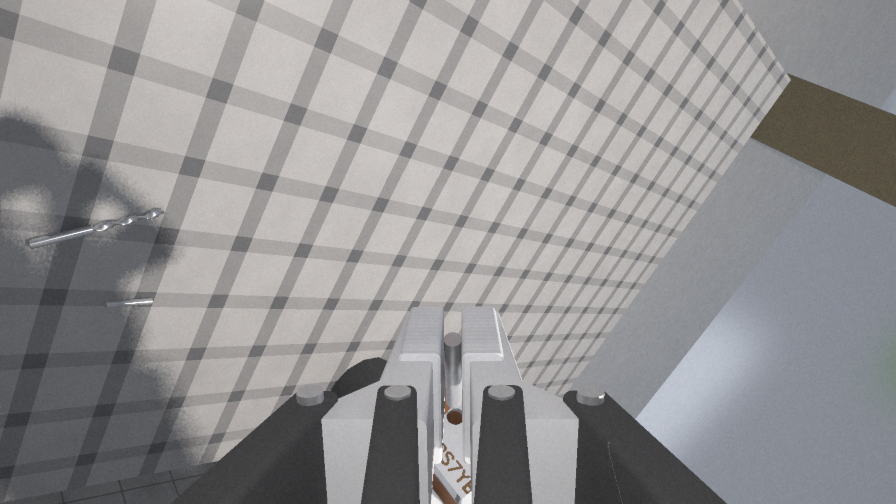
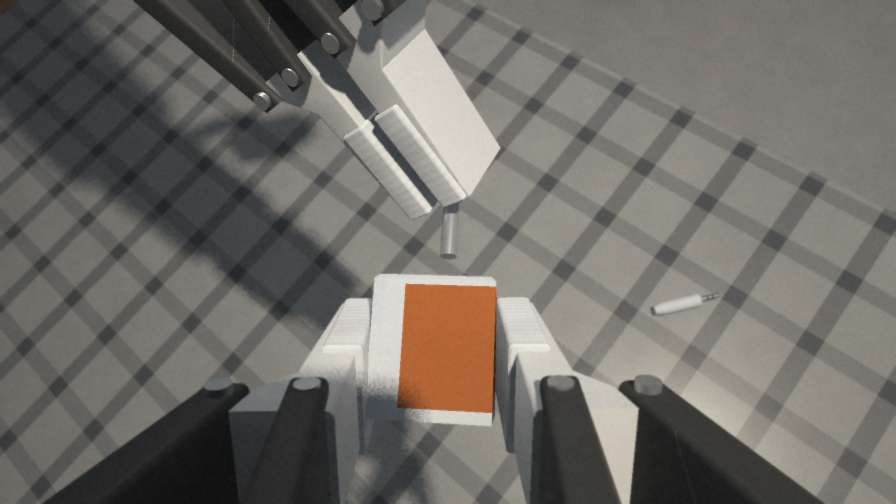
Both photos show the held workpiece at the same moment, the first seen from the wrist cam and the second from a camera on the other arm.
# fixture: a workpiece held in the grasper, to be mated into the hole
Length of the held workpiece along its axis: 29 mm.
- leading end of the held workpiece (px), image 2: (448, 256)
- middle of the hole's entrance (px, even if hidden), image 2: (448, 289)

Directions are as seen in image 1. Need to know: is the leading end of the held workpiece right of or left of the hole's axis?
left

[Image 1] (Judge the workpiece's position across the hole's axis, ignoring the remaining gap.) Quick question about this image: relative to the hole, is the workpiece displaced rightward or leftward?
It's displaced leftward.
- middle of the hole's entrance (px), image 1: (455, 416)

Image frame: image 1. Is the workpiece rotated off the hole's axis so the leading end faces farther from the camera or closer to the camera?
closer

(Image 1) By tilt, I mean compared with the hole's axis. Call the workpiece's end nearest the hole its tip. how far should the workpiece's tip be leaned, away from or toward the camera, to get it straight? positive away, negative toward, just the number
+5°
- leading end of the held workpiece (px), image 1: (454, 401)
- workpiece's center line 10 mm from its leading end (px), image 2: (450, 222)
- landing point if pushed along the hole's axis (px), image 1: (451, 414)
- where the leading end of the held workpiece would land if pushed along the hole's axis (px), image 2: (446, 290)

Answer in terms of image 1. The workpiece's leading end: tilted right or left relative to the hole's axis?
right

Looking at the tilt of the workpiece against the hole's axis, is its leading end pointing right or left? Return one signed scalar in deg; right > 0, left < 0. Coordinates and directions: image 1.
6
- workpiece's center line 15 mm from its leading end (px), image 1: (453, 371)
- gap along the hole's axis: 9.1 mm
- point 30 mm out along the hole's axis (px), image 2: (453, 181)
